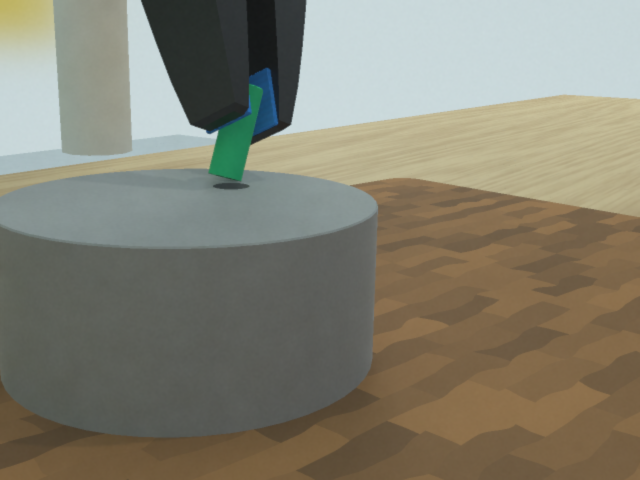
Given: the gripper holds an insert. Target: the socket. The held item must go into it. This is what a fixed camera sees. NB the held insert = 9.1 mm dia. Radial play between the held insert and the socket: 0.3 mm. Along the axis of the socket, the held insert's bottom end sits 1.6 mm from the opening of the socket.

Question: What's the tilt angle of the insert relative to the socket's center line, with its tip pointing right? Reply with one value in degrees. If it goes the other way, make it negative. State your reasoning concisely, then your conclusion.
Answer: Tip at (224, 177)
10 mm back along its center line: (233, 140)
If it were straight, that would be at (224, 139)
The difference has a component of 9.3 px right
At about 3.8 px/mm, that's 9.3 / 3.8 = 2.4 mm
Its tail end leans asin(2.4 / 10) = 14° that way, so its tip points left
=> -14
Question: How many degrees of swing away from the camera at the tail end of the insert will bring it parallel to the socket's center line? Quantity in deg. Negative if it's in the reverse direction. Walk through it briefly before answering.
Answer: Tip at (224, 177)
10 mm back along its center line: (233, 140)
If it were straight, that would be at (224, 139)
The difference has a component of 1.0 px away from the camera
At about 0.48 px/mm, that's 1.0 / 0.48 = 2.1 mm
Its tail end leans asin(2.1 / 10) = 12° that way, so its tip points toward the camera
=> -12
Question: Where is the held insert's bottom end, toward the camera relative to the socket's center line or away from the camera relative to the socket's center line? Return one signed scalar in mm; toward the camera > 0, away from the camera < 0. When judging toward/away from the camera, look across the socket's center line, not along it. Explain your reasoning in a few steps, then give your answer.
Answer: Tip at (224, 177), socket at (231, 186)
Gap along the axis ≈ 1.6 mm
Pushed straight in, it lands at (224, 183)
Its miss has a component of 2.9 px away from the camera
Scale that way ≈ 0.69 px/mm
Offset = 2.9 / 0.69 = 4.2 mm
=> -4.2
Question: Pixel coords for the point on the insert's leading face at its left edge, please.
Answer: (208, 173)
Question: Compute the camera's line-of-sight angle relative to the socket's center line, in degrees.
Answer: 79
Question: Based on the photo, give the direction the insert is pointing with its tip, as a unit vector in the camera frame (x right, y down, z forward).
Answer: [-0.24, 0.97, 0.01]
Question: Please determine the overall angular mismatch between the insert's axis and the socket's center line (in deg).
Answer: 19
